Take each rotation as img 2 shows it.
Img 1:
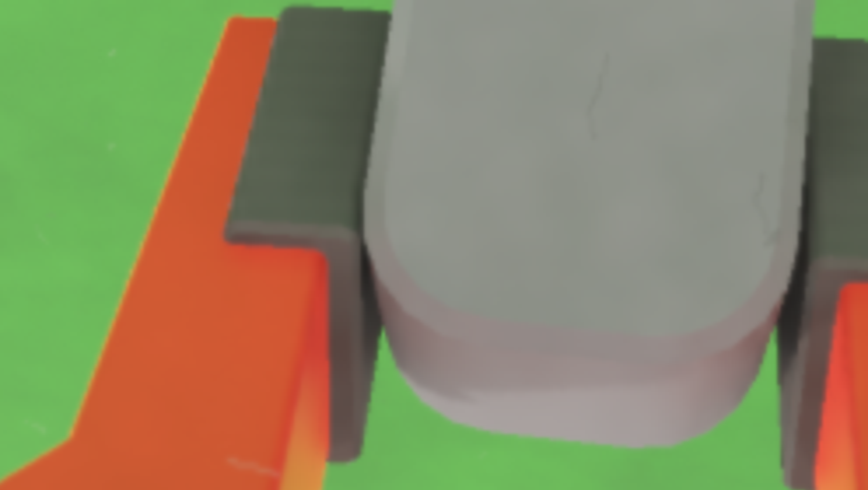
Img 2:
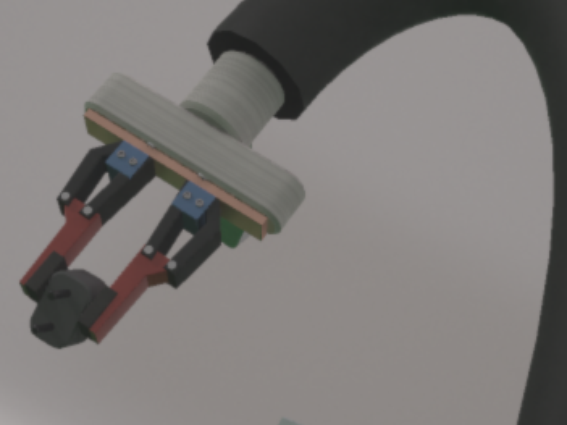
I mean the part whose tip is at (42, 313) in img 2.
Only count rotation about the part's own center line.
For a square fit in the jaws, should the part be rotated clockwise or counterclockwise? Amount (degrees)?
Clockwise, 2.8 deg
